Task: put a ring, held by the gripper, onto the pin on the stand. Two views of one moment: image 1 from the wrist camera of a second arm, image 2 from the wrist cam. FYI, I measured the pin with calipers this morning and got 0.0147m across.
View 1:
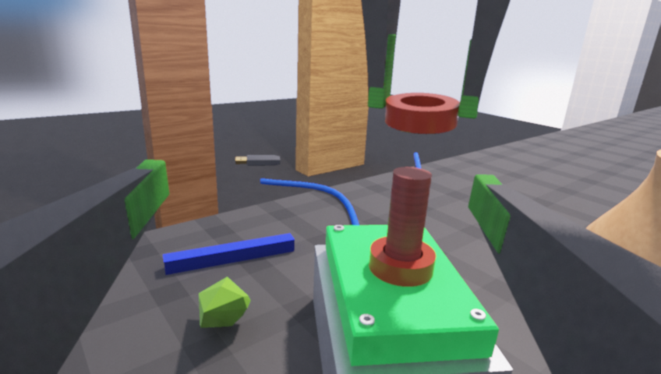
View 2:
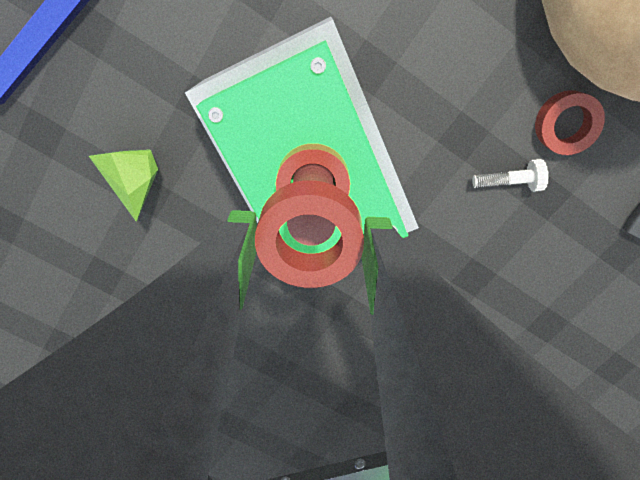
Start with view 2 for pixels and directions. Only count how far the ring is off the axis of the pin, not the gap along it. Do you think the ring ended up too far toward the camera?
Yes

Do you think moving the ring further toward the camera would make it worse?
Yes

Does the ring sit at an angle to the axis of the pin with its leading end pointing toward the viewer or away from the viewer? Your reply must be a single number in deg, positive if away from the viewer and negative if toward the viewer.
-6

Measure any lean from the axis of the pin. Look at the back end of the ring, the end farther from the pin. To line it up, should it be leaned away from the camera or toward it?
Toward it
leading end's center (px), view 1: (420, 122)
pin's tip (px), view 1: (412, 172)
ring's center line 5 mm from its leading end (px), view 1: (421, 110)
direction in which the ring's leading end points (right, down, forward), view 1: [0.01, 0.89, 0.45]
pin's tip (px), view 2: (311, 223)
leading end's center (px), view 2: (310, 226)
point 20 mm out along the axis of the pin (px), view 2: (310, 254)
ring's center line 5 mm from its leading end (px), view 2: (309, 236)
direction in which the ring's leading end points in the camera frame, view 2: [0.02, -0.52, 0.85]
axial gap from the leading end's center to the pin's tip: 18.2 mm
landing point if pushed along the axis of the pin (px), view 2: (311, 201)
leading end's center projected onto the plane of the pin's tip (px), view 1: (414, 167)

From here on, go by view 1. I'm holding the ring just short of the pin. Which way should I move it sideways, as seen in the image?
Left.

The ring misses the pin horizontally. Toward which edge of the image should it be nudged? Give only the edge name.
left
